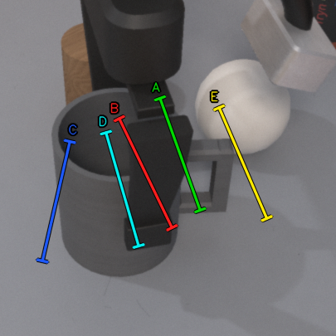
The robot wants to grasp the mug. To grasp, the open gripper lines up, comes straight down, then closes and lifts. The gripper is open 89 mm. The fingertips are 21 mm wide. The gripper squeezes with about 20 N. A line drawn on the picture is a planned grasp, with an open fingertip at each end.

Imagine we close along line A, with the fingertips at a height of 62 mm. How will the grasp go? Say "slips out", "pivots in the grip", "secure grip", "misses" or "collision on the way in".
secure grip
